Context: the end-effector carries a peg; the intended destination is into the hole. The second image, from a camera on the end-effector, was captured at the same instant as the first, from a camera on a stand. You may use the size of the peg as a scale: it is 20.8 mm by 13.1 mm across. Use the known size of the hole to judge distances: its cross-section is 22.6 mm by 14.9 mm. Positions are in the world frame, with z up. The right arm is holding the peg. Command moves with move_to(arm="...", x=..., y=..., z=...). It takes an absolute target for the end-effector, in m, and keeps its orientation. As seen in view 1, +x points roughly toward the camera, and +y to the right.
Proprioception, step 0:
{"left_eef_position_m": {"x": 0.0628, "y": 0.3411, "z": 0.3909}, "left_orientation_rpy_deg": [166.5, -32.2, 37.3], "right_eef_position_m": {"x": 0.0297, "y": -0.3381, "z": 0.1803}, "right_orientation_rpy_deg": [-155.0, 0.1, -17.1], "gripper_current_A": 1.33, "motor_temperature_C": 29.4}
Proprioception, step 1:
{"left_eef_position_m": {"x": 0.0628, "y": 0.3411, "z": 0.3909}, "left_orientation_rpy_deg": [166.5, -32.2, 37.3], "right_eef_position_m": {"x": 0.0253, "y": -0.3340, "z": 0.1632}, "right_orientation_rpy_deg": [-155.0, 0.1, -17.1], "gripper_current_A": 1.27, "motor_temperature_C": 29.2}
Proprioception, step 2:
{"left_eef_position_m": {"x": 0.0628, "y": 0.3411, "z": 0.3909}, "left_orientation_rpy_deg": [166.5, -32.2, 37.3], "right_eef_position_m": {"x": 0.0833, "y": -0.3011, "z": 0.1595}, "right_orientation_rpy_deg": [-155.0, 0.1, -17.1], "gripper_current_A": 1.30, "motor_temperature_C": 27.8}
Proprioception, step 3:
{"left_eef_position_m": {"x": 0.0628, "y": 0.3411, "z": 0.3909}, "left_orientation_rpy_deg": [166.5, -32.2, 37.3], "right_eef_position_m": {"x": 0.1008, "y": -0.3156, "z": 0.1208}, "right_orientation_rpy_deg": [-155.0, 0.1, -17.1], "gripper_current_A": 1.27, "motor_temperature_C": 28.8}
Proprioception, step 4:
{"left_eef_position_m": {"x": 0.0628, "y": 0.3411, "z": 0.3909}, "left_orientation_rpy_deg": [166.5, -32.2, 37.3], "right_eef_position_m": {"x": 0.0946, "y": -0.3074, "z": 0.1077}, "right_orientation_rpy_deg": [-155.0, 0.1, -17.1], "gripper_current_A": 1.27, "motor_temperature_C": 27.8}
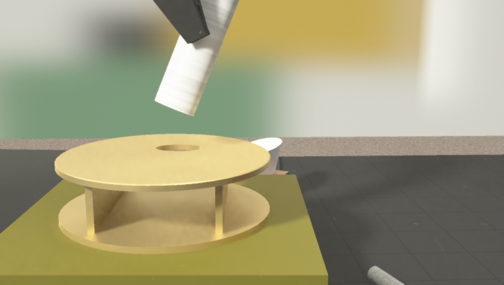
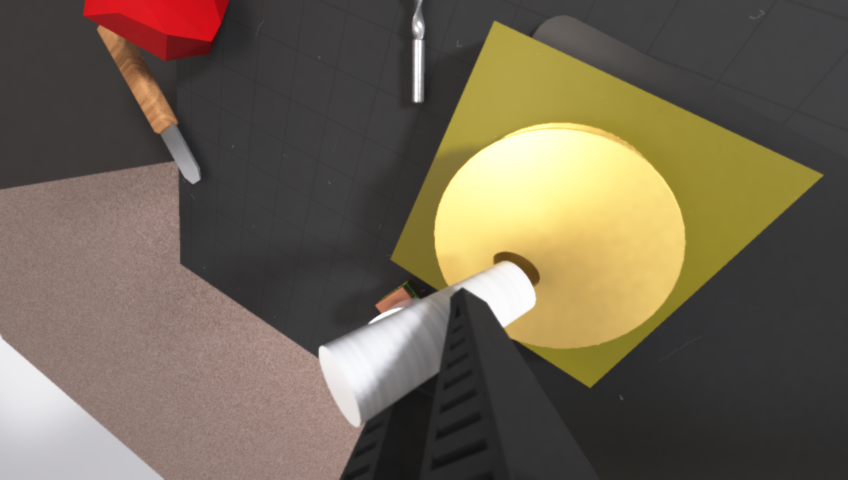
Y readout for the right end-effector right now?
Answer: -0.3074
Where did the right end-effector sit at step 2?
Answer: {"x": 0.0833, "y": -0.3011, "z": 0.1595}
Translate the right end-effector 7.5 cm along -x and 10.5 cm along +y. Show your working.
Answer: Now at {"x": 0.0946, "y": -0.3074, "z": 0.1077}
Move by {"x": -0.0750, "y": 0.1050, "z": 0.0000}
x: 0.0946 - 0.0750 = 0.0196
y: -0.3074 + 0.1050 = -0.2024
z: 0.1077 + 0.0000 = 0.1077
Final answer: move_to(arm="right", x=0.0196, y=-0.2024, z=0.1077)
